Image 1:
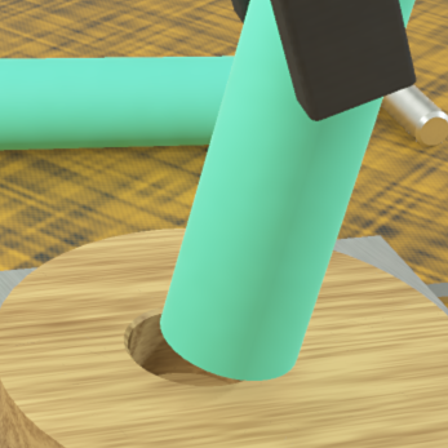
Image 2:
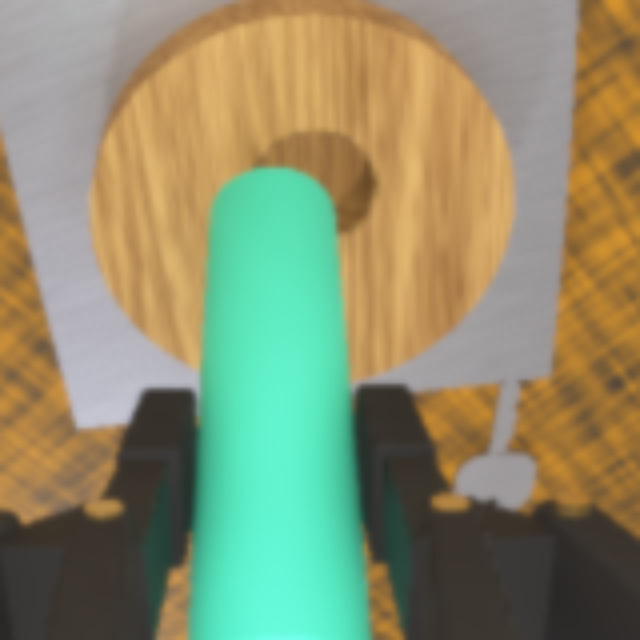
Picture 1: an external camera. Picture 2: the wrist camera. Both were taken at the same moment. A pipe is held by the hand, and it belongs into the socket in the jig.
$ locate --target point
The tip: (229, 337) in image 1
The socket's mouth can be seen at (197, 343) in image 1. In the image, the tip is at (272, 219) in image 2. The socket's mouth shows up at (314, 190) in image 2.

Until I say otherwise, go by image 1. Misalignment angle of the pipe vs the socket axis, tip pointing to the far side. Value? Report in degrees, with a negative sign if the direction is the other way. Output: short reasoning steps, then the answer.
If it were straight, the pipe would be seen about 58° from end-on
It's seen about 58° from end-on
Its back end leans 58 - 58 = 0°
Final answer: 0

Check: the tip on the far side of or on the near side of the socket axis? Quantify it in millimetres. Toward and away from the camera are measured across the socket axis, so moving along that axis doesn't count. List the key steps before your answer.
Image 1: tip at (229, 337), socket at (197, 343)
Image 2: tip at (272, 219), socket at (314, 190)
Let g be the gap along the axis, d the offset away from image 1's camera, and s the offset to the right in image 1
s ≈ 6.0 mm
In image 1 it looks 1.9 mm out along the axis: 0.84 g + 0.53 d - 0.01 s = 1.9
In image 2 it looks -10.2 mm across the axis (right is positive): 0.85 d - 0.52 s = -10.2
Solving: g = 7.6 mm, d = -8.3 mm
Final answer: near side, 8.3 mm

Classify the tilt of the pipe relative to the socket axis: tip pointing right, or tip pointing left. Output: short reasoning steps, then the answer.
Tip at (229, 337)
30 mm back along its center line: (270, 202)
If it were straight, that would be at (245, 197)
The difference has a component of 25.1 px right
At about 5.44 px/mm, that's 25.1 / 5.44 = 4.6 mm
Its back end leans asin(4.6 / 30) = 9° that way, so its tip points left
Final answer: left
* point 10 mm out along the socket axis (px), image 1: (202, 300)
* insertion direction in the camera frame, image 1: [-0.08, 0.92, 0.38]
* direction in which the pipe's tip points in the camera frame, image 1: [-0.23, 0.89, 0.39]
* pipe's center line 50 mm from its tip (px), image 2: (275, 384)
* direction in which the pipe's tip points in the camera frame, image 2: [-0.02, -0.76, 0.65]
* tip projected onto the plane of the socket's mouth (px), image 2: (270, 203)
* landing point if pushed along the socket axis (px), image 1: (225, 370)

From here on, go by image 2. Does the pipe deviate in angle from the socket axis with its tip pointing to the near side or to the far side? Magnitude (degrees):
near side, 8°

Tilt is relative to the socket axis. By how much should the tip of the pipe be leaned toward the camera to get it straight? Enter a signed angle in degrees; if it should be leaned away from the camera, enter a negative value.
-8°
